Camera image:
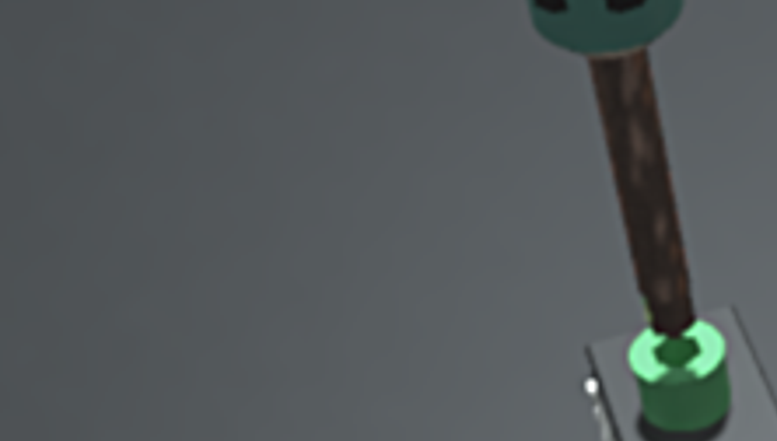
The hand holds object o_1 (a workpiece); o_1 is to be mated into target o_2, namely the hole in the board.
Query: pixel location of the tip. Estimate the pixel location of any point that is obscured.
(672, 324)
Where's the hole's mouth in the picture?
(676, 351)
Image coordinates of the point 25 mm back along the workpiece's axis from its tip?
(651, 219)
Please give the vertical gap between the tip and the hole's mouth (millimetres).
9.6
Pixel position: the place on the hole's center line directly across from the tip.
(668, 311)
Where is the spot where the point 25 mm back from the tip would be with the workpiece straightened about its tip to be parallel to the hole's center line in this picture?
(648, 212)
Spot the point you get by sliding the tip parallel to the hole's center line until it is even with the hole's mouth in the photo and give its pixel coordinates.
(680, 363)
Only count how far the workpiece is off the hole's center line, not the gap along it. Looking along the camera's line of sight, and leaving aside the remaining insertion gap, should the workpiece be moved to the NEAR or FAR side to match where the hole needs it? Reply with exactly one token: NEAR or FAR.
FAR
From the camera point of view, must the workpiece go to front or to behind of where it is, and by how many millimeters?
To behind, 3.8 mm
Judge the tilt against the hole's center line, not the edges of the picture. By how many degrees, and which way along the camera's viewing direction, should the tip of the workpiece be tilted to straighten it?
4.8° toward the camera
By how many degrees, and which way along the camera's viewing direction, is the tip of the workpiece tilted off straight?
4.8° away from the camera
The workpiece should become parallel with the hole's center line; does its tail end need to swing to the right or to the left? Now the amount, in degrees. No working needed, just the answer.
0.4° left
